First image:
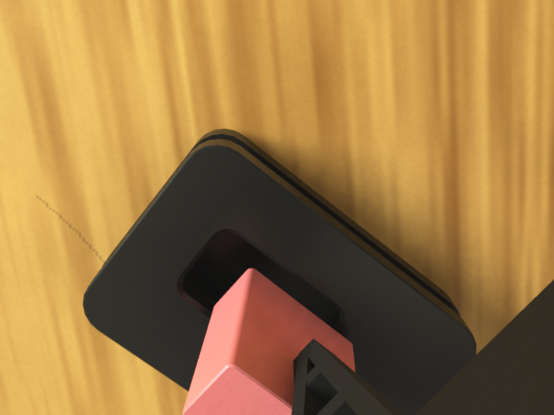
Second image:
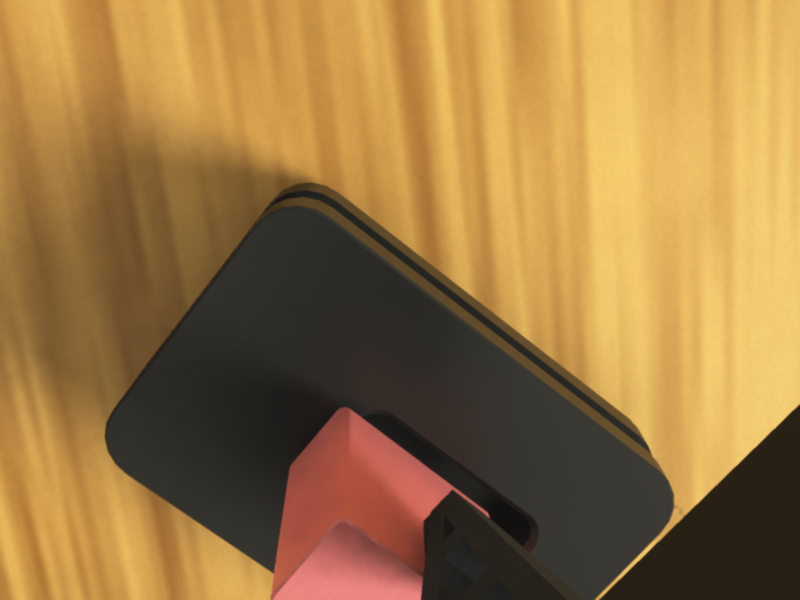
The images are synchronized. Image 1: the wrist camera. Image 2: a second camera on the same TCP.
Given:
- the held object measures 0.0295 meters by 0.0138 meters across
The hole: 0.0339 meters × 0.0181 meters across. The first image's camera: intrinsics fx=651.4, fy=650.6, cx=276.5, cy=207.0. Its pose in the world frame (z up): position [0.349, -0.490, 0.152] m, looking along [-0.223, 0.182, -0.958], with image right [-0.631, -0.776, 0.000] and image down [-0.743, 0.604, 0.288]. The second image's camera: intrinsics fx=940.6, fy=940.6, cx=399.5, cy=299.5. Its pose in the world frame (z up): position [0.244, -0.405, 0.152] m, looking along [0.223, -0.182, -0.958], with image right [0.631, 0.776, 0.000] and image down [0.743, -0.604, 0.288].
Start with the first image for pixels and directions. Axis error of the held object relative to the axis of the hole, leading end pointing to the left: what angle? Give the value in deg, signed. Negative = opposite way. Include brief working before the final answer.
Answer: Leading end at (283, 326)
20 mm back along its center line: (279, 380)
If it were straight, that would be at (284, 375)
The difference has a component of 5.5 px to the left
At about 5.26 px/mm, that's 5.5 / 5.26 = 1.0 mm
Its back end leans asin(1.0 / 20) = 3° that way, so its leading end points to the right
Final answer: -3

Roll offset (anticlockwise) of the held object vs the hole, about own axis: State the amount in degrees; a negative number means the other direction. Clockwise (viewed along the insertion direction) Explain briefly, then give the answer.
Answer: Across its leading end, its midline runs from (230, 287) to (334, 365)
Matched to the hole, that would run from (230, 287) to (335, 364)
So it's rolled about 1° clockwise
Final answer: -1

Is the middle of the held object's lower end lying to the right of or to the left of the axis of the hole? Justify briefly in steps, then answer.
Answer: Leading end at (283, 326), hole at (261, 303)
Gap along the axis ≈ 2.4 mm
Pushed straight in, it lands at (283, 321)
Its miss has a component of 22.1 px to the right
Scale that way ≈ 4.51 px/mm
Offset = 22.1 / 4.51 = 4.9 mm
Final answer: right

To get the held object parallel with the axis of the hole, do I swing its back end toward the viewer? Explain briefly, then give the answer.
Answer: If it were straight, the held object would be seen about 27° from end-on
It's seen about 30° from end-on
Its back end leans 30 - 27 = 3° away from the viewer, so its leading end points toward the viewer
Final answer: yes

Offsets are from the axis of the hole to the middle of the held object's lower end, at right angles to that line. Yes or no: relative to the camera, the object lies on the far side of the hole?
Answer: Yes

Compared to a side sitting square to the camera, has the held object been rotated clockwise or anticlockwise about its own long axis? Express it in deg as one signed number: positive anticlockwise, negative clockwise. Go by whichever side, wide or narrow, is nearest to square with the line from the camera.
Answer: -35
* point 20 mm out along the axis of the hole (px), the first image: (259, 347)
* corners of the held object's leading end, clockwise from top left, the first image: (250, 265), (355, 345), (314, 384), (211, 308)
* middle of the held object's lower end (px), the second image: (390, 493)
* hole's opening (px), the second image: (421, 511)
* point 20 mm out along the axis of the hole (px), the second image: (424, 585)
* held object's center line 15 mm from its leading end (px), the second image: (395, 540)
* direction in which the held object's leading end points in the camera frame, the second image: [-0.05, -0.23, 0.97]
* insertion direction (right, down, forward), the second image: [0.00, -0.29, 0.96]
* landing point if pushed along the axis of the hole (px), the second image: (390, 485)

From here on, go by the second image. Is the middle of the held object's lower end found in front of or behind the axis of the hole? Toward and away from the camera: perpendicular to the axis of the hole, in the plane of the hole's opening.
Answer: in front

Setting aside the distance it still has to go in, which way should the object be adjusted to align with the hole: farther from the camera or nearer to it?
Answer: Farther

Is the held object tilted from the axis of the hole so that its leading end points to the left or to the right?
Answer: left
